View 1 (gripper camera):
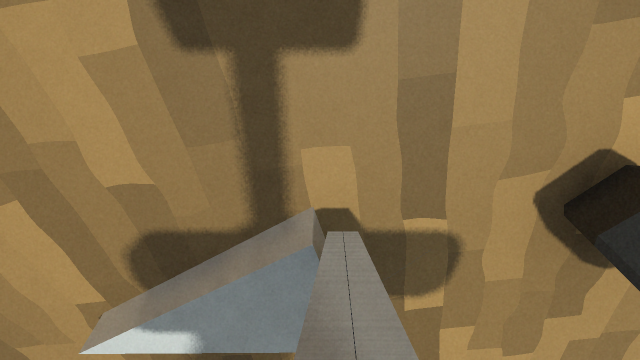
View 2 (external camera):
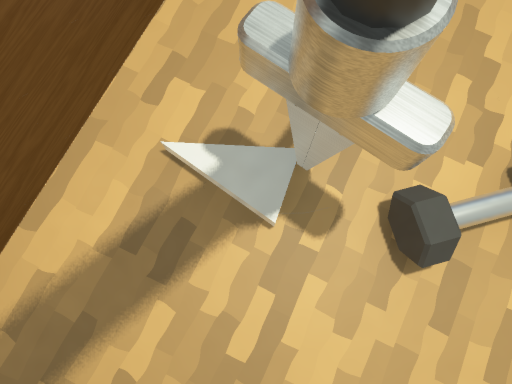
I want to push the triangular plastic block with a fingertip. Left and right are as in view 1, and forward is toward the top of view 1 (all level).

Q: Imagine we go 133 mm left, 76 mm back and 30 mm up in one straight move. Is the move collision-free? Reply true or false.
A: false
